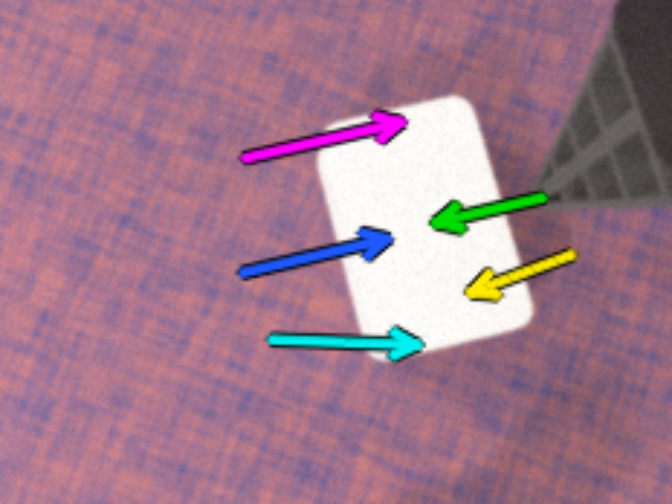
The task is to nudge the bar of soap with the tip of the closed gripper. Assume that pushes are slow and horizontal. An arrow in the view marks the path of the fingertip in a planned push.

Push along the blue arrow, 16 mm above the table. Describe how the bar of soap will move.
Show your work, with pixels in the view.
The push goes from (243, 272) to (387, 238).
In the view, it goes mostly right.
The center of mass is at (418, 230).
The push's line passes through the center of mass.
Pushing right, through the center of mass, slides it with almost no turn.
Answer: It slides along with almost no turn.
